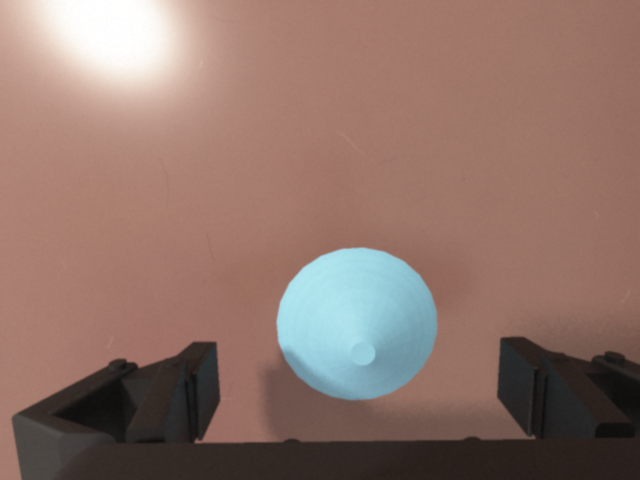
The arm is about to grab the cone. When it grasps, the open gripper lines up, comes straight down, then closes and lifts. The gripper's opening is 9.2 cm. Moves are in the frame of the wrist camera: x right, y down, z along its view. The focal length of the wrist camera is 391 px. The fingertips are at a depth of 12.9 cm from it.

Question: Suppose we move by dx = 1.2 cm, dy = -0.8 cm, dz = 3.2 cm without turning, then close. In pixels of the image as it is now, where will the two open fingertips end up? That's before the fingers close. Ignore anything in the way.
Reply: (267, 326) and (491, 322)

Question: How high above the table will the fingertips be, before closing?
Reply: 0.7 cm

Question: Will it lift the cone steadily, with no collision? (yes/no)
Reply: no

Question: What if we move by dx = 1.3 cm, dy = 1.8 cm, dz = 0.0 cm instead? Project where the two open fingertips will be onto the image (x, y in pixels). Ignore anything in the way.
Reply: (256, 424) and (536, 421)
